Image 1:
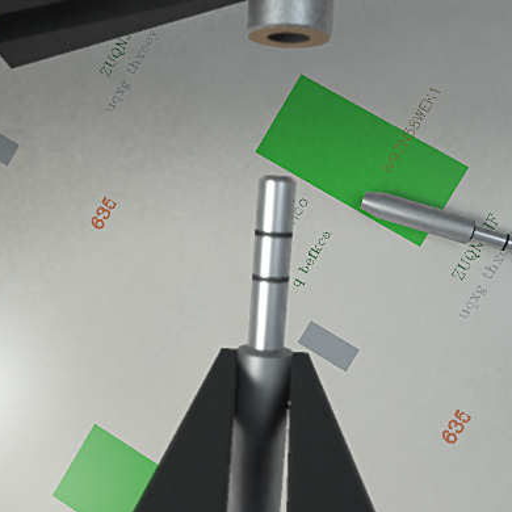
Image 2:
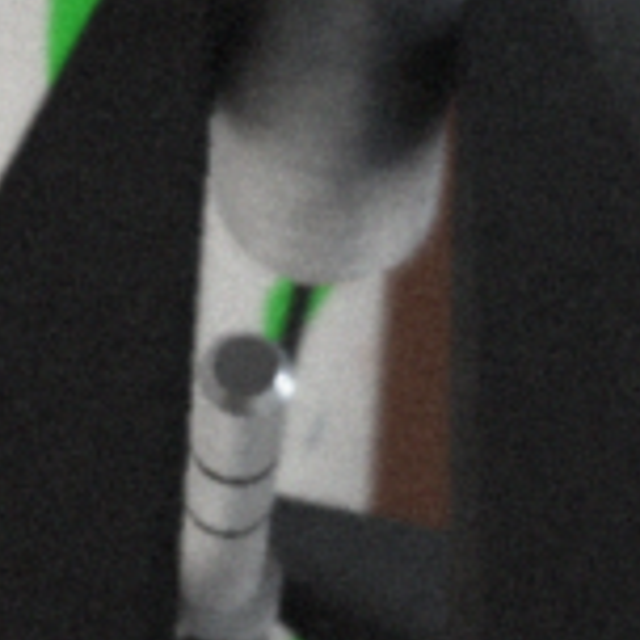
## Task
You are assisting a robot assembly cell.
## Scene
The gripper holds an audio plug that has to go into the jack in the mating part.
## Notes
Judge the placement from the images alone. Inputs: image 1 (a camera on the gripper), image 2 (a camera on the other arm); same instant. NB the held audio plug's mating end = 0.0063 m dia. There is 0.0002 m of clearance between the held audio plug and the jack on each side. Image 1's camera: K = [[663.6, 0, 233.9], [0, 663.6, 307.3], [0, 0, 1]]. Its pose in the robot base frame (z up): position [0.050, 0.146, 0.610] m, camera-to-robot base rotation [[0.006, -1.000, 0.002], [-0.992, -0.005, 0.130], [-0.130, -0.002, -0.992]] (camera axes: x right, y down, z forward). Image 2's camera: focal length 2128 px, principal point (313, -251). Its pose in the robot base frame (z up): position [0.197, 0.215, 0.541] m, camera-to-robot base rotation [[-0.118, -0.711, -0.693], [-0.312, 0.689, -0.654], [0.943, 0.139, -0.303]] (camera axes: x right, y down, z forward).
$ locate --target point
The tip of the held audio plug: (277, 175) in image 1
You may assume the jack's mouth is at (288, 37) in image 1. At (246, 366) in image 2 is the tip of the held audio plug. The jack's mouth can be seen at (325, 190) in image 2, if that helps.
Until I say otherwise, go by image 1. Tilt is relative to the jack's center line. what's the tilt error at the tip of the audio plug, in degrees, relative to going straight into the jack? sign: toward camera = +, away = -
+3.1°

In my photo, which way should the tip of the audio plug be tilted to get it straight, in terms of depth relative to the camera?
Away from the camera

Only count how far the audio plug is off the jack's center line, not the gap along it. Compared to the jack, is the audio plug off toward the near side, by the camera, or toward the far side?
Toward the far side, 4.3 mm.

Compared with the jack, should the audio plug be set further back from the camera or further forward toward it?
Further forward

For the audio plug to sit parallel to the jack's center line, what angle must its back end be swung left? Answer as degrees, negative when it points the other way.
-0.9

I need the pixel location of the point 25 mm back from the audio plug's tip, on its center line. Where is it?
(267, 322)

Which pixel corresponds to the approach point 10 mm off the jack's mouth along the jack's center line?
(285, 104)

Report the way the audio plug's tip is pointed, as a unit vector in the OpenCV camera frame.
[0.06, -0.98, -0.20]

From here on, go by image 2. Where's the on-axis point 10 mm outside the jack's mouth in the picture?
(318, 284)

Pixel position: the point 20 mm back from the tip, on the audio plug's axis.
(226, 512)

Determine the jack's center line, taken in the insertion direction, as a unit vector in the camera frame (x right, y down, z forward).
[0.04, -0.72, -0.69]

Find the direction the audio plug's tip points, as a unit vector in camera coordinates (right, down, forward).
[0.10, -0.72, -0.68]

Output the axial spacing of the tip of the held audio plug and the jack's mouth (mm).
20.7

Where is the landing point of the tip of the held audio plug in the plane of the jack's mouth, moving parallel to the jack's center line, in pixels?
(252, 181)

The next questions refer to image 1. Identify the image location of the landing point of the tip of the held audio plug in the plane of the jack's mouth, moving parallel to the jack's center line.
(285, 44)
